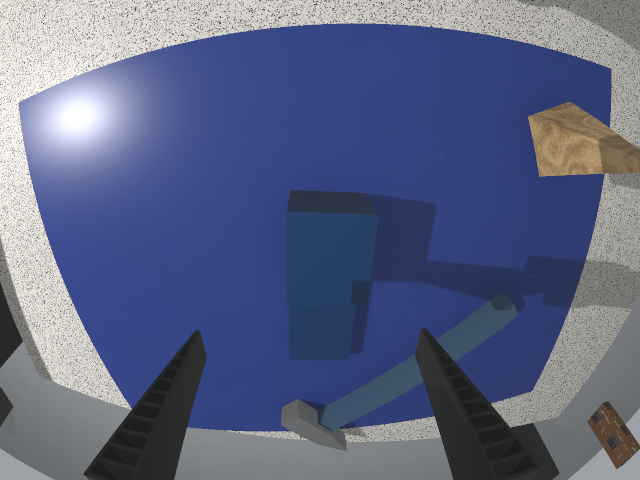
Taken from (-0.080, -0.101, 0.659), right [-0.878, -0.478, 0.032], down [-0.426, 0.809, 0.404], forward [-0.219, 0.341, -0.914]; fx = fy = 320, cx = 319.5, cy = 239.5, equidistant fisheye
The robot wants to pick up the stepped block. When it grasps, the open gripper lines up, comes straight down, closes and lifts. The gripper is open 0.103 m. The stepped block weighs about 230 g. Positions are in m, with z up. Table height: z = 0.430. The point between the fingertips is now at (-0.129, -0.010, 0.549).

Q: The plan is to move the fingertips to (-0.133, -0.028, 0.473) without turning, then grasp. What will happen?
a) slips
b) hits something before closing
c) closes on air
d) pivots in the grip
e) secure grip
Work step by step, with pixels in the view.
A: Open fingertips: (249, 249) and (404, 248)
Their height above the table: 0.043 m
Way in: clear.
The fingers overlap it by 0.007 m from their tips.
Width at the pads: 0.055 m
Once gripped, the pads press on it head-on.
Weight: about 230 g
Center of mass: (325, 269), 0.027 m horizontally from the middle of where it's gripped
The pads can hold that.
Answer: e
